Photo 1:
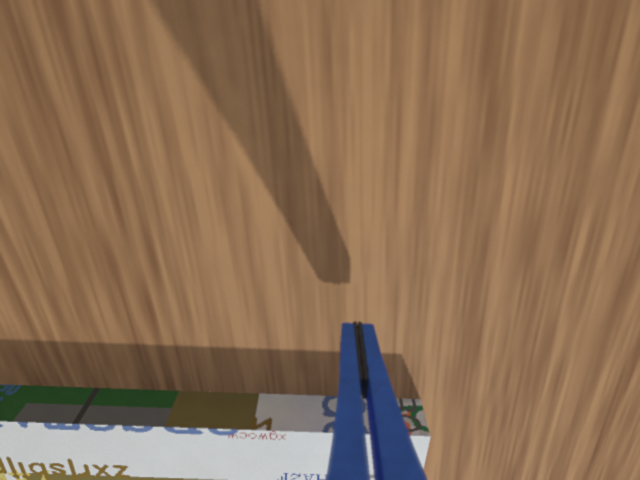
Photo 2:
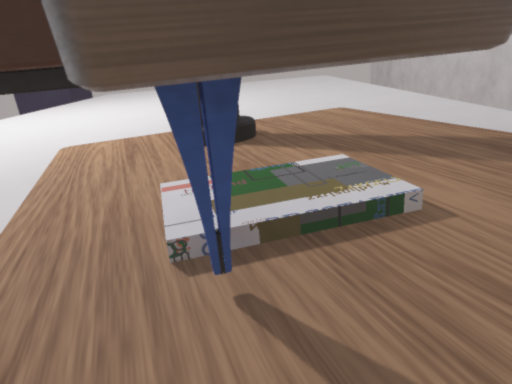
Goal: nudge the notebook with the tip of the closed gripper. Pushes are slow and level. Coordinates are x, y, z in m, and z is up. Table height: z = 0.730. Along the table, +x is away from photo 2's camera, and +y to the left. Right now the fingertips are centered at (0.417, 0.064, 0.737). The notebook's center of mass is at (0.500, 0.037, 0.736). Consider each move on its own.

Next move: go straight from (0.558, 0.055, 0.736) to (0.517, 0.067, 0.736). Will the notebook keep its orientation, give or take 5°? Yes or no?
No

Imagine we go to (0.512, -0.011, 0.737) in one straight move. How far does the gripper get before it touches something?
About 0.045 m

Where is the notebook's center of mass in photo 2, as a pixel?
(277, 195)

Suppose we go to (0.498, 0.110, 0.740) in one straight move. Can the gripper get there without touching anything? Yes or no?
No

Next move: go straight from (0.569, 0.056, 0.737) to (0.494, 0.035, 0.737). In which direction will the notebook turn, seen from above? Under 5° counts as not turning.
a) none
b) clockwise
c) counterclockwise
a

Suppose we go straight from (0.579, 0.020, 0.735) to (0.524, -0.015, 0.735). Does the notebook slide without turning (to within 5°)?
No

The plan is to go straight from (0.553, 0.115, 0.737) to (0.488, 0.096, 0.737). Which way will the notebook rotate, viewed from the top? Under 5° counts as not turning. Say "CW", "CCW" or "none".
CCW
